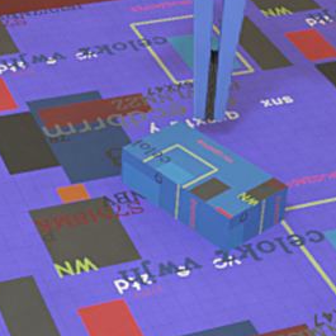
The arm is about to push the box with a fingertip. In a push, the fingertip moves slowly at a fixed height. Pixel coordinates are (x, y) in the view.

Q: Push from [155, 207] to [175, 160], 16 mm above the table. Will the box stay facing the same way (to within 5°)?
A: No.

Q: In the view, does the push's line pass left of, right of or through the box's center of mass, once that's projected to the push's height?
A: Left of it

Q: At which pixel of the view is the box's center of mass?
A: [202, 183]
